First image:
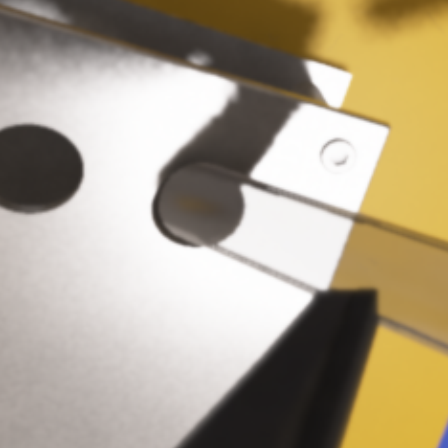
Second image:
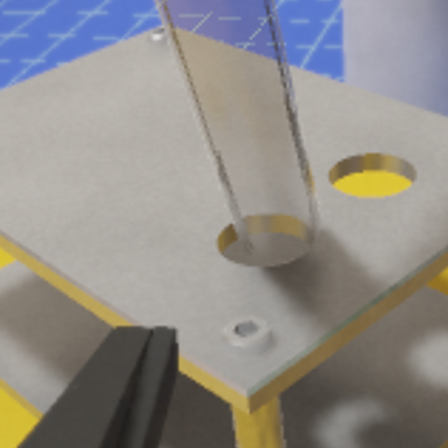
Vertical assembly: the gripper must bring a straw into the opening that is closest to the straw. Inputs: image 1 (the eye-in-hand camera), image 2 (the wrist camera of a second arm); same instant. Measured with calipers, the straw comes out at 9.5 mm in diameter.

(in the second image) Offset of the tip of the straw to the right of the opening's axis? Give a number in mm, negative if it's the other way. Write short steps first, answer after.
Leading end at [279, 224], opening at [265, 239]
Gap along the axis ≈ 2.3 mm
Pushed straight in, it lands at [280, 241]
Its miss has a component of 15.0 px to the right
Scale that way ≈ 9.03 px/mm
Offset = 15.0 / 9.03 = 1.7 mm
Answer: 1.7

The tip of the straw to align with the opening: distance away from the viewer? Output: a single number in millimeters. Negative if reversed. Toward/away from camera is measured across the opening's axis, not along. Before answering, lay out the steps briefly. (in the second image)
The second image: leading end at [279, 224], opening at [265, 239]
The first image: leading end at [197, 200], opening at [198, 208]
Let g be the gap along the axis, d the offset away from the second image's camera, and s the offset to the right in the second image
s ≈ 1.7 mm
In the second image it looks 1.5 mm out along the axis: 0.84 g + 0.54 d = 1.5
In the first image it looks 0.0 mm across the axis (right is positive): -0.9 d - 0.44 s = 0.0
Solving: g = 2.3 mm, d = -0.8 mm
Answer: 0.8

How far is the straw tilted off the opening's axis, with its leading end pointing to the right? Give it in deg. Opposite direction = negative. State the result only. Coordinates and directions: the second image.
7

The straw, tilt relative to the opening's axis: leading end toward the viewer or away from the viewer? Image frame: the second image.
Away
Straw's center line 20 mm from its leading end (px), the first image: [290, 236]
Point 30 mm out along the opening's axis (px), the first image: [208, 322]
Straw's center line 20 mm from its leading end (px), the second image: [246, 112]
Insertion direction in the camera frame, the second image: [0.01, 0.87, 0.49]
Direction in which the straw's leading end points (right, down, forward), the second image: [0.06, 0.57, 0.82]
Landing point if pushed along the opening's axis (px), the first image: [197, 194]

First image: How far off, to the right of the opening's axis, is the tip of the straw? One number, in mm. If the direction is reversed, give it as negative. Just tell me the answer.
0.0
